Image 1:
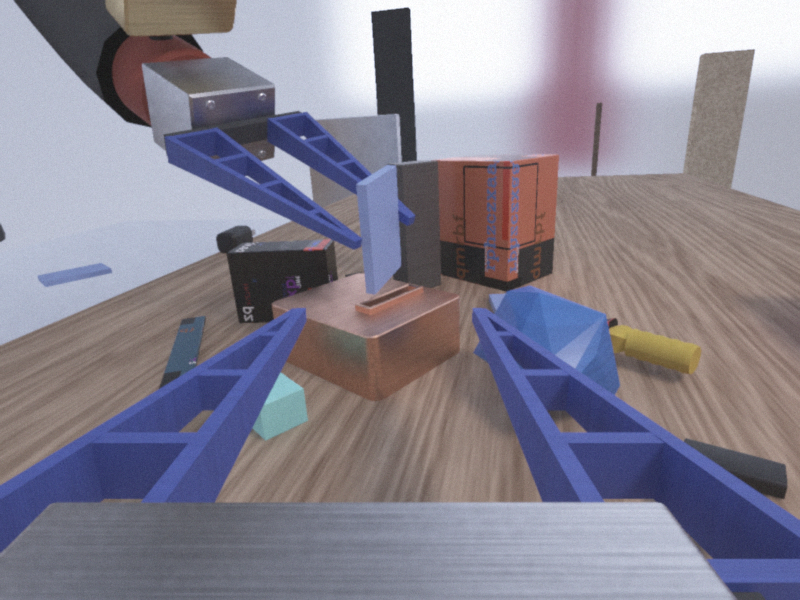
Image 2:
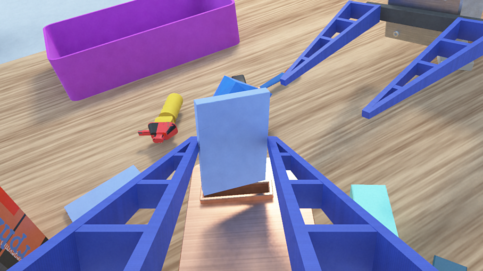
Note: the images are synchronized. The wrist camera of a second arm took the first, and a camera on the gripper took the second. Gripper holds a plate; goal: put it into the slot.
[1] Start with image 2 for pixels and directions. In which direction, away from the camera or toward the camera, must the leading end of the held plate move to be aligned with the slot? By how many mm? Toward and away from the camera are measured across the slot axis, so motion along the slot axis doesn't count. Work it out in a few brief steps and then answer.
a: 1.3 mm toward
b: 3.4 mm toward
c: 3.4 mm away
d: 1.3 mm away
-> Image 2: tip at (234, 184), slot at (236, 189)
Image 1: tip at (384, 279), slot at (390, 294)
Let g be the gap along the axis, d the offset away from image 2's camera, and s the offset to the right in image 2
s ≈ -0.5 mm
In image 2 it looks 2.6 mm out along the axis: 0.64 g + 0.77 d = 2.6
In image 1 it looks 8.5 mm out along the axis: 0.95 g - 0.19 d - 0.27 s = 8.5
Solving: g = 8.1 mm, d = -3.4 mm
Final answer: c

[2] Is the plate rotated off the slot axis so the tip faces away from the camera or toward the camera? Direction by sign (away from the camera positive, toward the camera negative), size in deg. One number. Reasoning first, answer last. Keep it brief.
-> If it were straight, the plate would be seen about 41° from end-on
It's seen about 47° from end-on
Its tail end leans 47 - 41 = 6° away from the camera, so its tip points toward the camera
Final answer: -6

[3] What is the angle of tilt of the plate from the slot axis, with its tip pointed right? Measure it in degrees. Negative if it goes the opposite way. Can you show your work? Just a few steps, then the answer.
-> Tip at (234, 184)
50 mm back along its center line: (232, 105)
If it were straight, that would be at (219, 113)
The difference has a component of 14.7 px right
At about 2.19 px/mm, that's 14.7 / 2.19 = 6.7 mm
Its tail end leans asin(6.7 / 50) = 8° that way, so its tip points left
Final answer: -8

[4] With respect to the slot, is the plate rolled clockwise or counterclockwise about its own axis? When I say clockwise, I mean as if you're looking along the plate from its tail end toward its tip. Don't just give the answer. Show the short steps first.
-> Across its tip, its midline runs from (202, 192) to (263, 177)
Matched to the slot, that would run from (202, 184) to (266, 184)
So it's rolled about 20° counterclockwise
Final answer: Counterclockwise

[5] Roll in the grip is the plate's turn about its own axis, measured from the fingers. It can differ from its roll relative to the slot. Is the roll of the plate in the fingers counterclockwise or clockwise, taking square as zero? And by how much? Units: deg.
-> Counterclockwise, 20 degrees
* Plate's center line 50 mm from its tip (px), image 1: (378, 185)
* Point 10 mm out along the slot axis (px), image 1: (389, 276)
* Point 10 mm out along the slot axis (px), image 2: (233, 177)
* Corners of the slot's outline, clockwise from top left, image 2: (204, 187), (268, 182), (268, 191), (203, 196)
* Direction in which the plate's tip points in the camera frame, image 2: [0.00, 0.83, 0.56]
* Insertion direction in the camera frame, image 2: [0.12, 0.75, 0.65]
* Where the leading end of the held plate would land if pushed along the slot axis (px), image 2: (236, 194)
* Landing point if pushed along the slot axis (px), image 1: (385, 293)

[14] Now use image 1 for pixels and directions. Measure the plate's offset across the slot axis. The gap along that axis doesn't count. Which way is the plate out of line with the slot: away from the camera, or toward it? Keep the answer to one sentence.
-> It is out of line away from the camera.

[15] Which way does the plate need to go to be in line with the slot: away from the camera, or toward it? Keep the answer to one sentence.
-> It needs to go toward the camera.
